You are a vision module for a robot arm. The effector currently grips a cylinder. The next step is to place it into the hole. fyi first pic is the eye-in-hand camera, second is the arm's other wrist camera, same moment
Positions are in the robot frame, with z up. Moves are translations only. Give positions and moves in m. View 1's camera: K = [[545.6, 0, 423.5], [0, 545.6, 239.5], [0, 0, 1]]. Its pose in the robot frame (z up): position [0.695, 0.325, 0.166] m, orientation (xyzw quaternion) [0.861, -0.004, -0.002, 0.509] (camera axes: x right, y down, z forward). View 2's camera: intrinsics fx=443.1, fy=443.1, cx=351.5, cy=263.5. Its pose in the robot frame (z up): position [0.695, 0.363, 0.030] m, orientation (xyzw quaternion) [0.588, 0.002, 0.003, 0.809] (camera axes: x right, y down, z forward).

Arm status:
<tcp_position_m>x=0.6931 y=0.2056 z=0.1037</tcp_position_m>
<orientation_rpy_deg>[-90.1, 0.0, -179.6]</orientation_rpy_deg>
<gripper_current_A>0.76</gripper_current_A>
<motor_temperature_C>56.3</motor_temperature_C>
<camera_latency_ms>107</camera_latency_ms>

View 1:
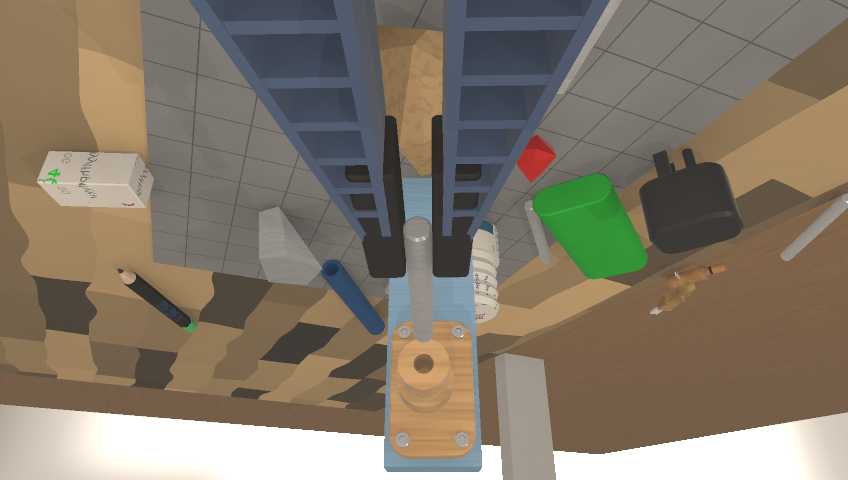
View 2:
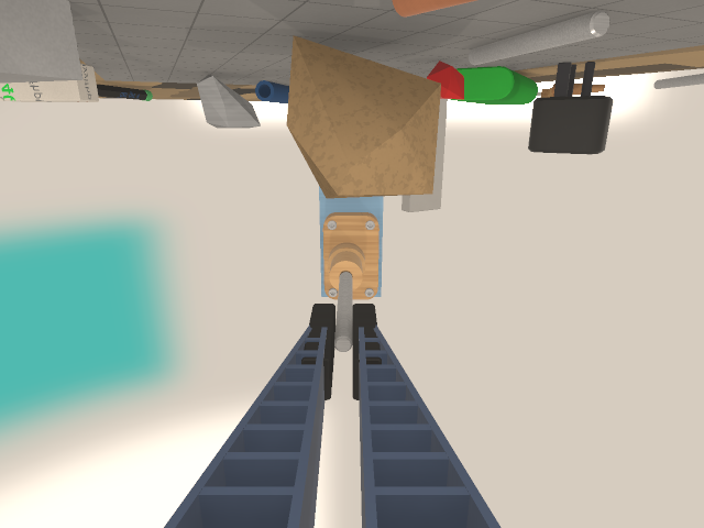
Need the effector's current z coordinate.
0.1037 m
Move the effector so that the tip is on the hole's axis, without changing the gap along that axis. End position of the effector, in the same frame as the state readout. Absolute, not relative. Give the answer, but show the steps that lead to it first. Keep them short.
Now at x=0.6931 y=0.2056 z=0.1037
Move by x=-0.0003 y=0.0000 z=0.0054
x: 0.6931 - 0.0003 = 0.6928
y: 0.2056 + 0.0000 = 0.2056
z: 0.1037 + 0.0054 = 0.1091
Final answer: x=0.6928 y=0.2056 z=0.1091
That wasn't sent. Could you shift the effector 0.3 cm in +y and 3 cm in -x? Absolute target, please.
x=0.6631 y=0.2086 z=0.1037
